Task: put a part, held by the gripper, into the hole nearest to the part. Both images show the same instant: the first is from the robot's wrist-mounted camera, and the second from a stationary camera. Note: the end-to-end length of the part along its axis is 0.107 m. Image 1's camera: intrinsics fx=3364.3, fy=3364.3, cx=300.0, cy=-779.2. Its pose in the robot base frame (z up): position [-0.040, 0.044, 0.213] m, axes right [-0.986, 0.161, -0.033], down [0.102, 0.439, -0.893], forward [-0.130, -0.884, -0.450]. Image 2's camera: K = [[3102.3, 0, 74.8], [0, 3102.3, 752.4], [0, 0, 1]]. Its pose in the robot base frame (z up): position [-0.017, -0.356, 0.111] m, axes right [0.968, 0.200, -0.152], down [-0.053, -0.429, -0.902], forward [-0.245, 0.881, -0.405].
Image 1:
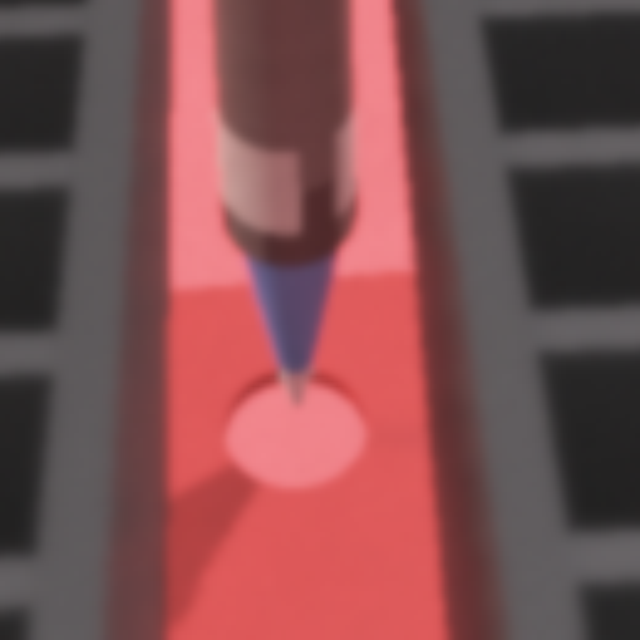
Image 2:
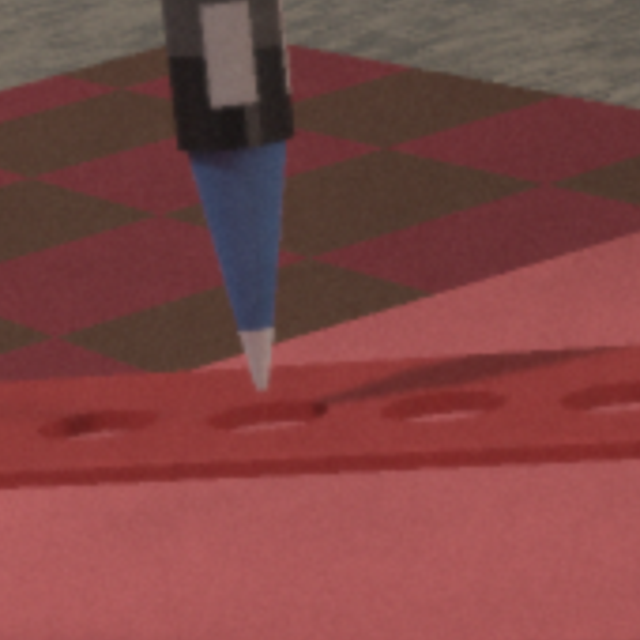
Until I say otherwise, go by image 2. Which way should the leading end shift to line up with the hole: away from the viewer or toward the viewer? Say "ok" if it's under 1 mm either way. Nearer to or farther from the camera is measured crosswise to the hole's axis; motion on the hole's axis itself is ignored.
ok
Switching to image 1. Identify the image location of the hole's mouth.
(295, 426)
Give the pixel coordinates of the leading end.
(297, 404)
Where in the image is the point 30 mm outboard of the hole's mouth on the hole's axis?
(283, 124)
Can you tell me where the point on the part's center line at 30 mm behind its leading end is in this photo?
(285, 99)
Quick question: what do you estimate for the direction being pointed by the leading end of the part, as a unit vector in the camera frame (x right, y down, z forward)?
[0.02, 0.84, 0.54]
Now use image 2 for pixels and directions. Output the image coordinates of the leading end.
(262, 388)
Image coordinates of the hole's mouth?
(267, 415)
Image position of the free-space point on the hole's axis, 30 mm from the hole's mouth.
(227, 29)
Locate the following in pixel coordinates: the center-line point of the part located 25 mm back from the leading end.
(228, 67)
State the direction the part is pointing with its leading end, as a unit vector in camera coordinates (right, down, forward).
[0.12, 0.94, 0.31]
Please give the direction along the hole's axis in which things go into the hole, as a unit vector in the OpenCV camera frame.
[0.12, 0.94, 0.31]
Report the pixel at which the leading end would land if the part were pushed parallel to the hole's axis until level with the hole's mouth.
(265, 415)
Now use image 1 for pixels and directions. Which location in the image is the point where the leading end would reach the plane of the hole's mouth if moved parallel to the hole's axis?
(297, 424)
